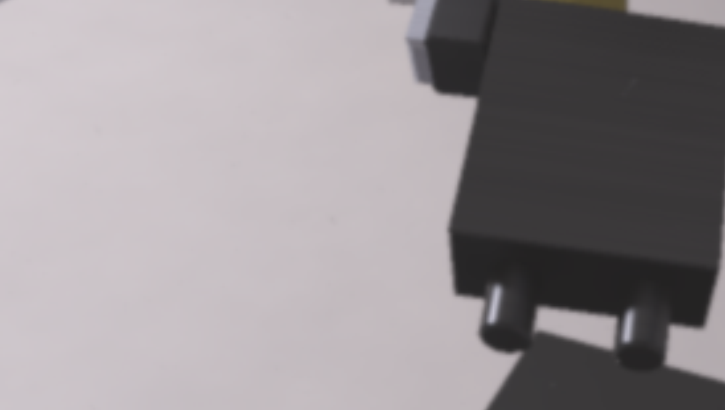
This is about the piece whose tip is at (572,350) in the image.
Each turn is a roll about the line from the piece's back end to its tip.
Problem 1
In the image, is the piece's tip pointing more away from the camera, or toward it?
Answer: Toward
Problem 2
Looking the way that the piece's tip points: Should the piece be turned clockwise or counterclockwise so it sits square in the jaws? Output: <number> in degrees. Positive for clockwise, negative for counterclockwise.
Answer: +4
